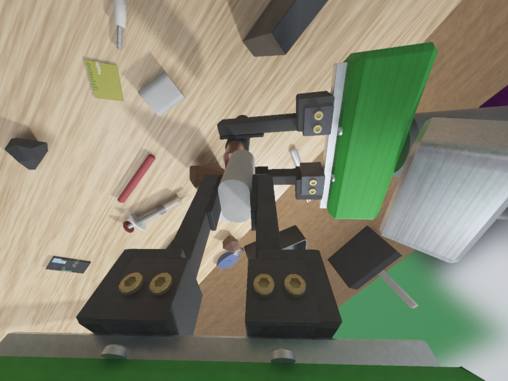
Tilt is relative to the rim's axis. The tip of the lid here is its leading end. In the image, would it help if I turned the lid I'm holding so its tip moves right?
No
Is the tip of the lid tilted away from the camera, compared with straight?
No
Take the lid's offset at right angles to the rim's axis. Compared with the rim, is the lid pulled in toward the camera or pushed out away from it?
Pulled in
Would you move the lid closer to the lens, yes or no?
No
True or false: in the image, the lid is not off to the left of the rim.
True
